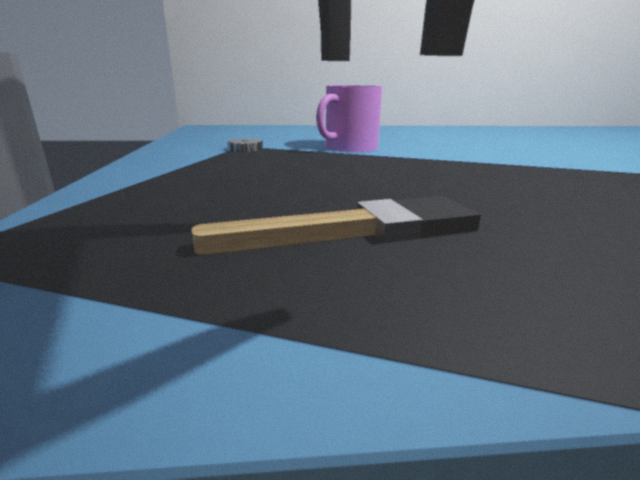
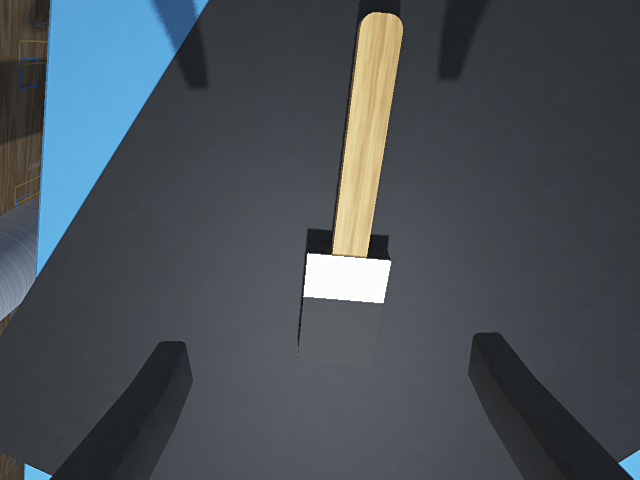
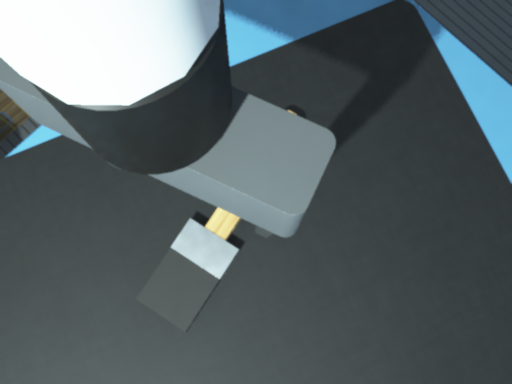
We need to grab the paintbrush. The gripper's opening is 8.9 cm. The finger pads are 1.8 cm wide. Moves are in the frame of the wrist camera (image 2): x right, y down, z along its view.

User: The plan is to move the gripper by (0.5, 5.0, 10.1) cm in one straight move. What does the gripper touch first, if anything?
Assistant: Nothing

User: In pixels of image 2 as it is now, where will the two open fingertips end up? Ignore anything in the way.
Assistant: (254, 401) and (415, 397)

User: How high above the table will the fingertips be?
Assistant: 3.3 cm

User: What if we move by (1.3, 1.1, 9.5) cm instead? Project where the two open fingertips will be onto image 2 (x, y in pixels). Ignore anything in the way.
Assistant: (266, 333) and (431, 329)

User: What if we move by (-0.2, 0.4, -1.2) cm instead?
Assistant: (172, 388) and (478, 381)

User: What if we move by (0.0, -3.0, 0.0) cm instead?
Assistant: (189, 268) and (470, 260)

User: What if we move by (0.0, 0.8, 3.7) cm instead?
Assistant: (217, 356) and (438, 350)

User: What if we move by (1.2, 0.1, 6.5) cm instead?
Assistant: (258, 326) and (447, 320)

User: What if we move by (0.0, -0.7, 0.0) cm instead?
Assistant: (189, 340) and (470, 332)
